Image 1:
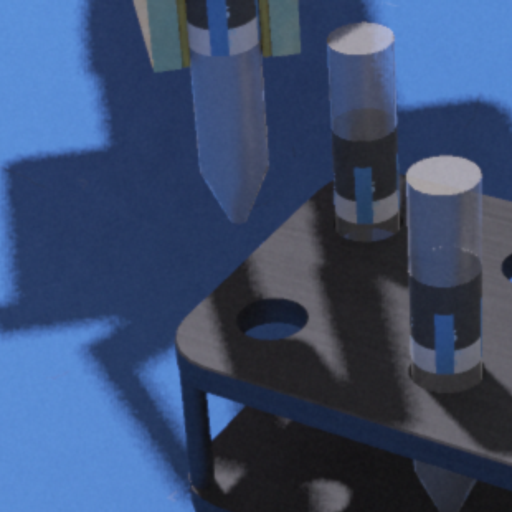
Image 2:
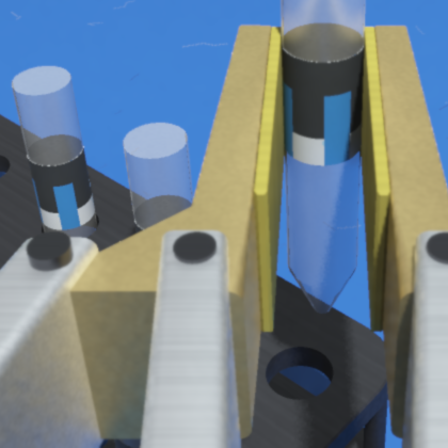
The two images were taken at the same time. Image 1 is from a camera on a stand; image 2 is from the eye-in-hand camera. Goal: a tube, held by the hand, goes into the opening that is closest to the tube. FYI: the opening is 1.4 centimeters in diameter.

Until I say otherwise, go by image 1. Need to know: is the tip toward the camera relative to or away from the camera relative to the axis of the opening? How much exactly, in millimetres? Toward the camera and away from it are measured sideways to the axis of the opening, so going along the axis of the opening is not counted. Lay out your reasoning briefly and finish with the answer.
Image 1: tip at (238, 219), opening at (272, 318)
Image 2: tip at (322, 307), opening at (299, 372)
Let g be the gap along the axis, d the offset away from image 1's camera, and s the offset to the right in image 1
s ≈ -5.0 mm
In image 1 it looks 19.1 mm out along the axis: 0.82 g + 0.57 d = 19.1
In image 2 it looks 11.9 mm out along the axis: 0.66 g - 0.75 d + 0.09 s = 11.9
Solving: g = 21.6 mm, d = 2.5 mm
Answer: Away, 2.5 mm
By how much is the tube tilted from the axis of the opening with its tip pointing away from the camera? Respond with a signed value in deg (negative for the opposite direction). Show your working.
If it were straight, the tube would be seen about 57° from end-on
It's seen about 57° from end-on
Its top leans 57 - 57 = 0°
Answer: 0
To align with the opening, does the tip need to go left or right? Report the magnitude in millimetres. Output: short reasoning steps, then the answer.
Tip at (238, 219), opening at (272, 318)
Gap along the axis ≈ 21.6 mm
Pushed straight in, it lands at (246, 313)
Its miss has a component of 25.7 px left
Scale that way ≈ 5.19 px/mm
Offset = 25.7 / 5.19 = 5.0 mm
Answer: Right, 5.0 mm
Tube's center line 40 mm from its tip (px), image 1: (223, 29)
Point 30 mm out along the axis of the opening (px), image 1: (262, 186)
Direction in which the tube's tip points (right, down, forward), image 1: [0.12, 0.80, 0.59]
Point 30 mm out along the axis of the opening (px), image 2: (297, 263)
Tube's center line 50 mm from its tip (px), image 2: (322, 81)
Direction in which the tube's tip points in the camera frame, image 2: [-0.01, 0.83, 0.56]
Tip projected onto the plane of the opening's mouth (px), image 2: (322, 383)
